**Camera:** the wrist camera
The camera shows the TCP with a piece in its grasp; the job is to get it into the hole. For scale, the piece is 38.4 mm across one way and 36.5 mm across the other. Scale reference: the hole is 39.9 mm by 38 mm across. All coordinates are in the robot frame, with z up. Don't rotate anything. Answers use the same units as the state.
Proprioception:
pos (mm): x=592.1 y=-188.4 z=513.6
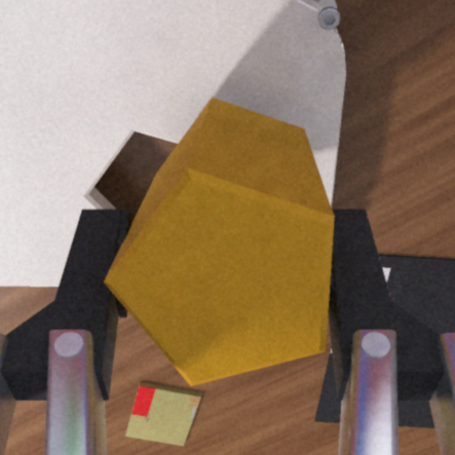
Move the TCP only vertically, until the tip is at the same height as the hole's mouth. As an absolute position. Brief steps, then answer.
Now at x=592.1 y=-188.4 z=513.6
Move by x=0.0 y=0.0 z=-10.7
x: 592.1 + 0.0 = 592.1
y: -188.4 + 0.0 = -188.4
z: 513.6 - 10.7 = 502.9
=> x=592.1 y=-188.4 z=502.9

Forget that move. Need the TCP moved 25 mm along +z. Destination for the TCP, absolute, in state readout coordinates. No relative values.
x=592.1 y=-188.4 z=538.6
